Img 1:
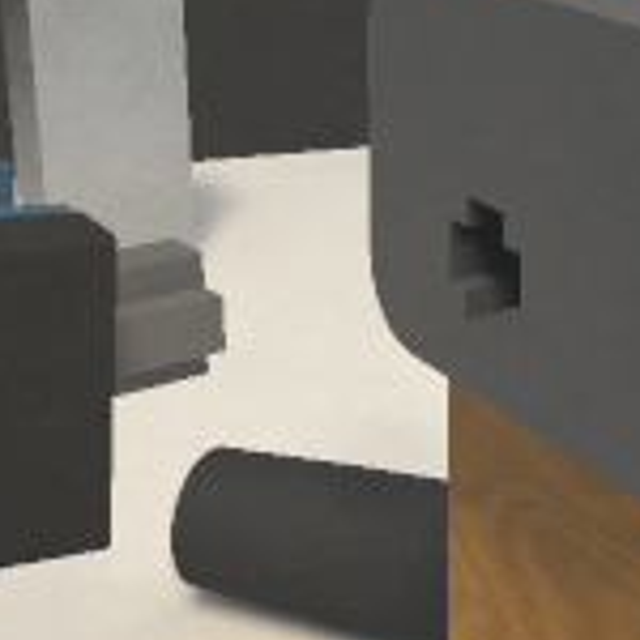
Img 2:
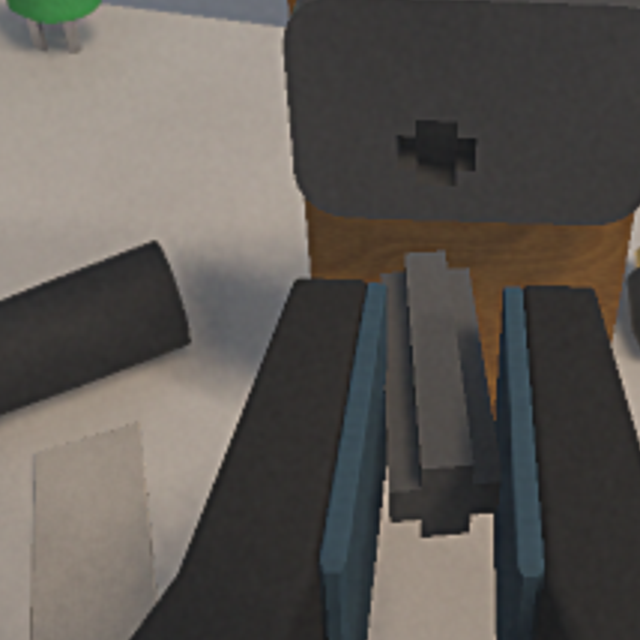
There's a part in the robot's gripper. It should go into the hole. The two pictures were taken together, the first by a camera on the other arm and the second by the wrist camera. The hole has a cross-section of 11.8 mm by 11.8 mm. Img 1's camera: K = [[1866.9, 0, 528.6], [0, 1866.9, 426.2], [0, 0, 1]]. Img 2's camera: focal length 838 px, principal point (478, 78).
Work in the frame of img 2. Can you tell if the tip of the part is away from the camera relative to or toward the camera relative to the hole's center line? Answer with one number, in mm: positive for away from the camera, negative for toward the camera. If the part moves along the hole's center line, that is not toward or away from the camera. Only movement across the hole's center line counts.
-1.3
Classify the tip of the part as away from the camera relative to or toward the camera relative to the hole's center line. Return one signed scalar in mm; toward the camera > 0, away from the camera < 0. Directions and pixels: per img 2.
+1.3
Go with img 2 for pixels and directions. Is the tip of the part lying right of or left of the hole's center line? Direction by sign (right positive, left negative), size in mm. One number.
-0.2
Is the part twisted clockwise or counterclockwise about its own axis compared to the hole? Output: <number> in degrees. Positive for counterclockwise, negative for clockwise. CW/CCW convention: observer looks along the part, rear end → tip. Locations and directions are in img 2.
0
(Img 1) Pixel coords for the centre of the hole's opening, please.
(484, 267)
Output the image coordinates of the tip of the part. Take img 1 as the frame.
(190, 306)
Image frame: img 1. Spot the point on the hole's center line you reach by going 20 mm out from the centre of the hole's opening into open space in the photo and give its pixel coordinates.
(282, 305)
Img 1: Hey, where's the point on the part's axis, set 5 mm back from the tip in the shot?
(136, 318)
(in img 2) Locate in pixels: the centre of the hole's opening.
(436, 154)
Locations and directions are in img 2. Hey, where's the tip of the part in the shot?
(424, 285)
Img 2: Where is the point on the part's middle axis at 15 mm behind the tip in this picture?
(435, 389)
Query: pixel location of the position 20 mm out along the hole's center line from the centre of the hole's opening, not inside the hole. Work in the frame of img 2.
(429, 246)
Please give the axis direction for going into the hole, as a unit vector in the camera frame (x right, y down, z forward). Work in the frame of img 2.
[0.00, -0.51, 0.86]
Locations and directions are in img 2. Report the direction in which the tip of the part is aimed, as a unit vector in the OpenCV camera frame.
[-0.13, -0.51, 0.85]
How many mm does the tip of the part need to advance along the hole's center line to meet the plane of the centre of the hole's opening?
28.1 mm
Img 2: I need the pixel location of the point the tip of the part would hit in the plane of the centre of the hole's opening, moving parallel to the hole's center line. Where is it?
(435, 146)
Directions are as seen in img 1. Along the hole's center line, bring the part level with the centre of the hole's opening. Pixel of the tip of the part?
(483, 253)
